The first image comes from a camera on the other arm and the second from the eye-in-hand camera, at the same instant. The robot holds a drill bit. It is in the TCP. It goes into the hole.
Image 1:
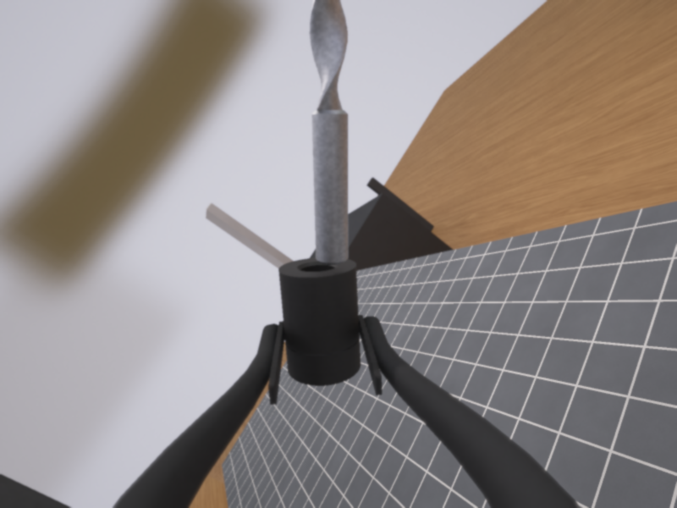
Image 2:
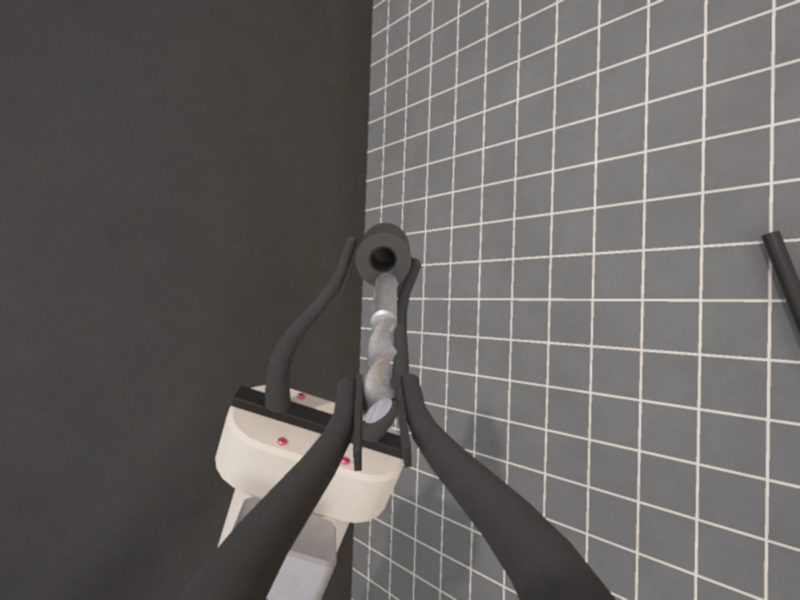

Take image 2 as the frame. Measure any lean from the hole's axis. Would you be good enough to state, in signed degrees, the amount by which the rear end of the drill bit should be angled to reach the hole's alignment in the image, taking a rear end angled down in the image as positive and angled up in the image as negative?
-6°
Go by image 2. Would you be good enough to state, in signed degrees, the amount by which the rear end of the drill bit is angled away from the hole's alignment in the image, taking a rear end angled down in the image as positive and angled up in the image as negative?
+6°
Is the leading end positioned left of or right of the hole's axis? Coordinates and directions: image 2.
right
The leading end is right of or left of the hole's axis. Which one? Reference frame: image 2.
right
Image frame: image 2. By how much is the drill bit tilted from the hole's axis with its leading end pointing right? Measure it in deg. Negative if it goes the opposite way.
0
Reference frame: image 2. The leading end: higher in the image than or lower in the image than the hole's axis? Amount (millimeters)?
lower, 9.1 mm
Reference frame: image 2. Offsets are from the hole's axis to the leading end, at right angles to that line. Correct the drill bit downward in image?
No
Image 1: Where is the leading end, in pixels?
[332, 260]
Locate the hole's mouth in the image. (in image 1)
[317, 266]
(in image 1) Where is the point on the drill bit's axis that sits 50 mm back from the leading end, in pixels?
[329, 77]
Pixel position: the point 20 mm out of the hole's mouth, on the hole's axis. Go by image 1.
[313, 203]
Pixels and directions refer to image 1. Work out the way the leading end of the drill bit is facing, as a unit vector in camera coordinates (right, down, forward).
[0.01, 0.95, 0.32]
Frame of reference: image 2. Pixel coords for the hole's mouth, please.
[383, 260]
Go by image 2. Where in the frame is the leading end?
[386, 282]
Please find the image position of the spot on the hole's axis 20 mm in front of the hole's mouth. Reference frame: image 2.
[381, 270]
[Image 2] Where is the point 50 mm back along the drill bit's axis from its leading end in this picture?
[383, 333]
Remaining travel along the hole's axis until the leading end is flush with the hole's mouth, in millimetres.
3.5 mm
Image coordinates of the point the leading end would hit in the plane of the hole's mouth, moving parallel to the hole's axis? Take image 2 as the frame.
[386, 280]
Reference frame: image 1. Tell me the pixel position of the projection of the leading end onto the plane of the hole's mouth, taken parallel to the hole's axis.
[332, 272]
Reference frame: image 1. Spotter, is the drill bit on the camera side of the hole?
Yes
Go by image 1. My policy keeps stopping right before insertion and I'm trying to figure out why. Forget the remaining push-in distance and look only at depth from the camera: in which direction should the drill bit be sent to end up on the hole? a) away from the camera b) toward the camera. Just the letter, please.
a
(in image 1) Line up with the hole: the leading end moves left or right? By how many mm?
left, 4.6 mm
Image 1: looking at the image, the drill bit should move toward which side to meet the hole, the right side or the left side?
the left side
